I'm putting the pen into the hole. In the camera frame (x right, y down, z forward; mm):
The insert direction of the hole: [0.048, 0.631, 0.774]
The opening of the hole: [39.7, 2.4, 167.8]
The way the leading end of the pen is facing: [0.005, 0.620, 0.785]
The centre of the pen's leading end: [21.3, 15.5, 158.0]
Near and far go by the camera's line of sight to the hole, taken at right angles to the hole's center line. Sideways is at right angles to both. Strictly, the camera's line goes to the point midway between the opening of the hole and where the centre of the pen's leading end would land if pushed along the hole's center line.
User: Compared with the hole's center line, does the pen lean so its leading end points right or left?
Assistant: Left
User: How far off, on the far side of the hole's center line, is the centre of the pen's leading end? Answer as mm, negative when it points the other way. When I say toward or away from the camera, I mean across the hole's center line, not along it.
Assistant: -20.3
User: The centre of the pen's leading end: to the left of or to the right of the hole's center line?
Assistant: Left
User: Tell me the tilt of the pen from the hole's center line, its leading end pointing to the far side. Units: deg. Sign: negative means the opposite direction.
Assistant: 0
